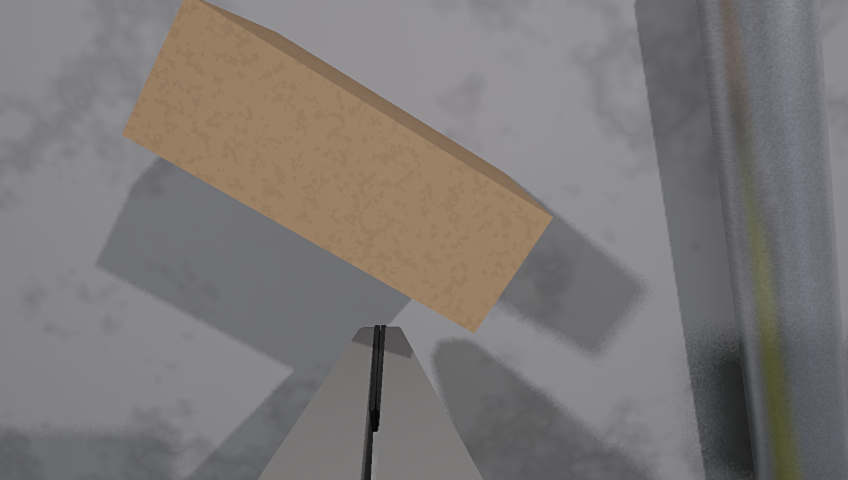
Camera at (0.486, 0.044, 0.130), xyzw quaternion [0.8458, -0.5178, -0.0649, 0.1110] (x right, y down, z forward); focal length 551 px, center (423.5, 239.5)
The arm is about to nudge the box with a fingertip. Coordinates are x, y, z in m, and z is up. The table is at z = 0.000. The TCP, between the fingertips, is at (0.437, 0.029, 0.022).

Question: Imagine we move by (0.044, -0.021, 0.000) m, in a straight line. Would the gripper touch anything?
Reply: Yes.
